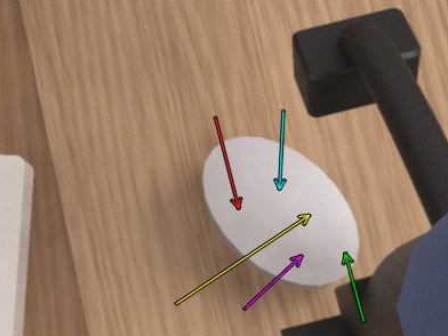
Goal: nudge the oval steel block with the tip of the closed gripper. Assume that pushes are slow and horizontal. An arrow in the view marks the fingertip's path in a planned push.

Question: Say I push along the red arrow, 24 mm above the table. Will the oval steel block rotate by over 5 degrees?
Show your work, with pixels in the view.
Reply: The push goes from (215, 117) to (238, 208).
In the view, it goes mostly down.
The center of mass is at (278, 215).
The push's line passes left of the center of mass.
Pushing down, left of the center of mass, turns it counterclockwise.
Answer: Yes.
